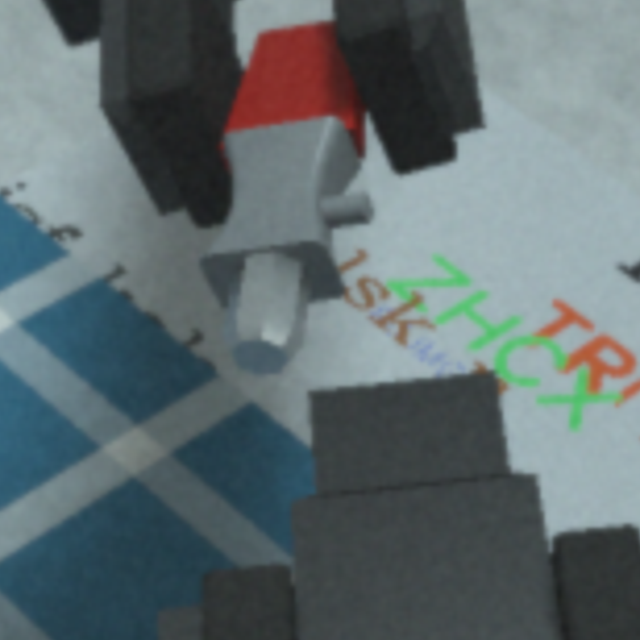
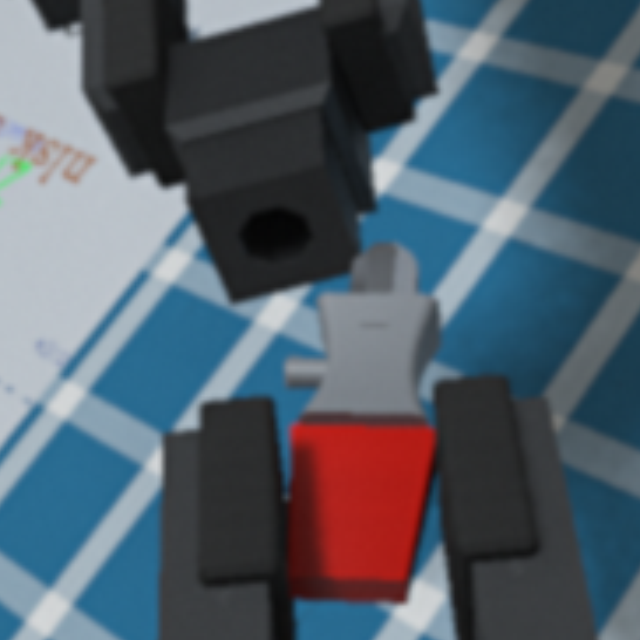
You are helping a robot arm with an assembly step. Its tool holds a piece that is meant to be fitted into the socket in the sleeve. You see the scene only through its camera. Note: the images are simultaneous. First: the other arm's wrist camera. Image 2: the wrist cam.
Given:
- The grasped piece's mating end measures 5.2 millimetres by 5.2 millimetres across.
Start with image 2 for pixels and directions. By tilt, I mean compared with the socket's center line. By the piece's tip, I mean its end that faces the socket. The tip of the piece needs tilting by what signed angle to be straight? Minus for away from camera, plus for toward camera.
-3°
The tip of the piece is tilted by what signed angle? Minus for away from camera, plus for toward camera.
+3°
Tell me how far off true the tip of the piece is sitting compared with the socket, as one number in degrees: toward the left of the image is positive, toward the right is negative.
-9°
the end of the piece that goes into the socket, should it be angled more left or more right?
left
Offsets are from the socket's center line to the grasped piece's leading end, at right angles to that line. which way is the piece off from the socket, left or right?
right
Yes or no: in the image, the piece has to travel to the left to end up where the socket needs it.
Yes
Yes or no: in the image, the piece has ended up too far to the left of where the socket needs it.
No
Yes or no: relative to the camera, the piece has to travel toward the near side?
No
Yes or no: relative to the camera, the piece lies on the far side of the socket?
No
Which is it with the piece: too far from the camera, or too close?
Too close to the camera, 2.9 mm.
